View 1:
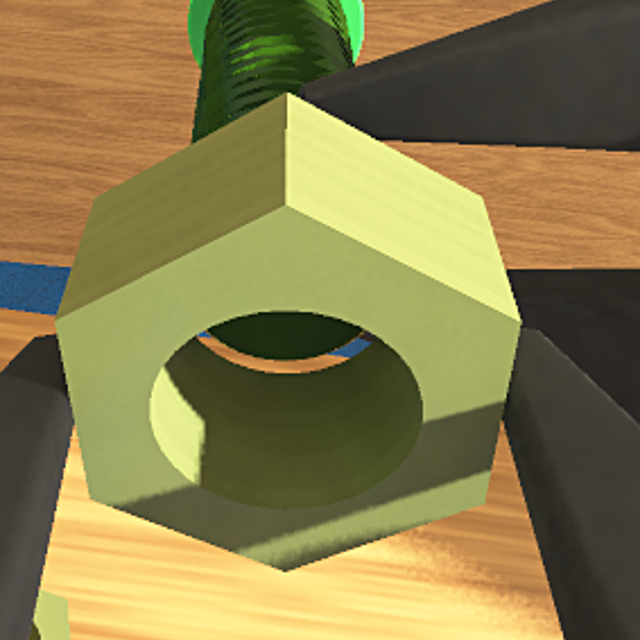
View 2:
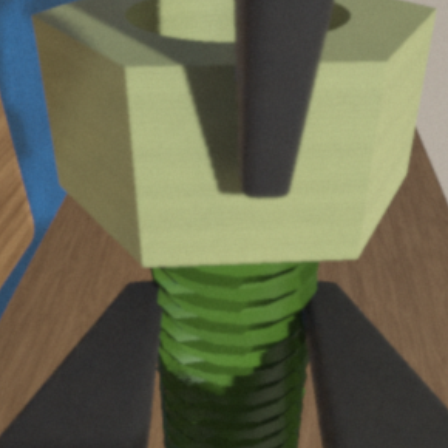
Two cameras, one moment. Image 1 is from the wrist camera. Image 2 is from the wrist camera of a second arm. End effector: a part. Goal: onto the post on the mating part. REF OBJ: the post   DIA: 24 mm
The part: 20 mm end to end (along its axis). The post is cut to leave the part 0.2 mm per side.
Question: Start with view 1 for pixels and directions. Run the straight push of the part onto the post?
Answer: Yes. It's lined up and straight, so slide it straight on.
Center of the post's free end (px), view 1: (286, 283)
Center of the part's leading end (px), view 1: (286, 286)
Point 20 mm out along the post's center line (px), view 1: (291, 411)
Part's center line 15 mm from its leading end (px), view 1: (285, 379)
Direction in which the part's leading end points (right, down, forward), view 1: [0.03, -0.63, 0.78]
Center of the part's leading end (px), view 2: (235, 181)
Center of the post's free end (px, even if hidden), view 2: (234, 186)
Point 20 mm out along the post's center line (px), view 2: (236, 23)
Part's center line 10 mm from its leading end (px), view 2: (236, 104)
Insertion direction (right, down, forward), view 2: [0.00, 0.80, 0.60]
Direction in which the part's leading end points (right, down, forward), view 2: [0.00, 0.81, 0.58]
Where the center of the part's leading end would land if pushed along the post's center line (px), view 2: (235, 186)
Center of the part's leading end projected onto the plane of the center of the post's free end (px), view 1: (286, 283)

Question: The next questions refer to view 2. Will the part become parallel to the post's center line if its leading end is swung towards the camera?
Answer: No
